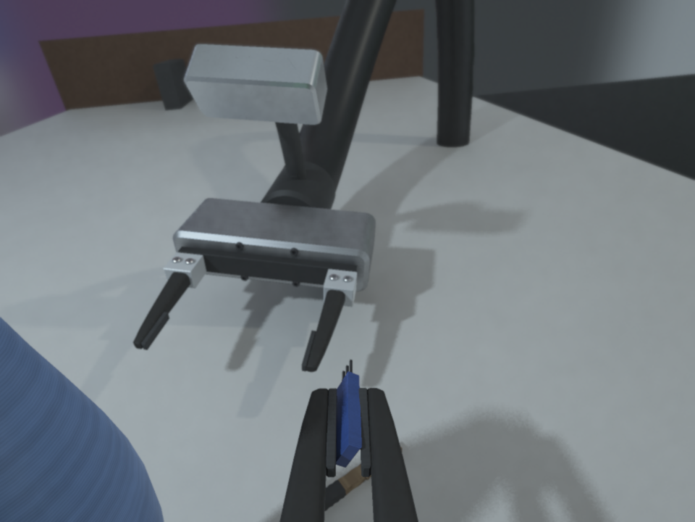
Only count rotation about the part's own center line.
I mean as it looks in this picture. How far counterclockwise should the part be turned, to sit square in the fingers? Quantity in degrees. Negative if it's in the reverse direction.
26

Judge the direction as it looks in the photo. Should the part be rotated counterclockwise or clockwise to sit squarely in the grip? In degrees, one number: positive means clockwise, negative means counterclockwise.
-26
